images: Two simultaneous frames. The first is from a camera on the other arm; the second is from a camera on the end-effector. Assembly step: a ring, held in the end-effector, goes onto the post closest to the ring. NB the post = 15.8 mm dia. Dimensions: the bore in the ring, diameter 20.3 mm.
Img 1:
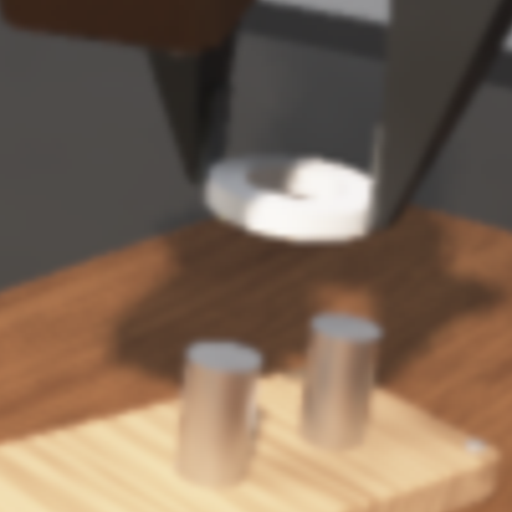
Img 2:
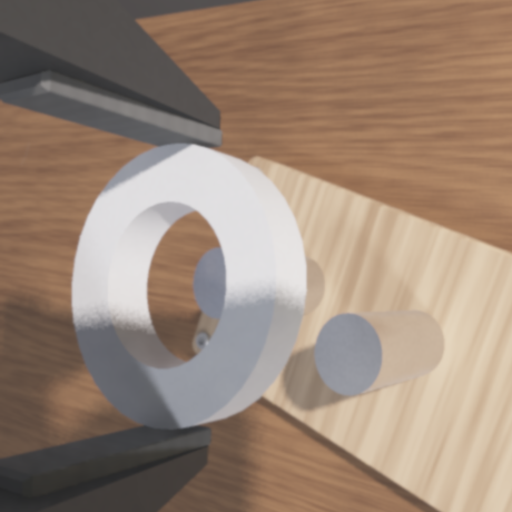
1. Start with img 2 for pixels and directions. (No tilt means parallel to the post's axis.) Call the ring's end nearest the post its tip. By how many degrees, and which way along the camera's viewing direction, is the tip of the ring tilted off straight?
2° away from the camera

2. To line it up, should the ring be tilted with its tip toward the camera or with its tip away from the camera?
Tilt it 2° with its tip toward the camera.

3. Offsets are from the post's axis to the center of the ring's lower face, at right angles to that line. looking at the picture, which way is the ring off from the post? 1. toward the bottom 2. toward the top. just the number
2

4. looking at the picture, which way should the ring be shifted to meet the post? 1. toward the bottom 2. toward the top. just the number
1

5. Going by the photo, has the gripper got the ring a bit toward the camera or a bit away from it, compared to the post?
A bit toward the camera, 3 mm.

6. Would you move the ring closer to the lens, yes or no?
No

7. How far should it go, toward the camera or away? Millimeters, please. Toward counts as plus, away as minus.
-3 mm
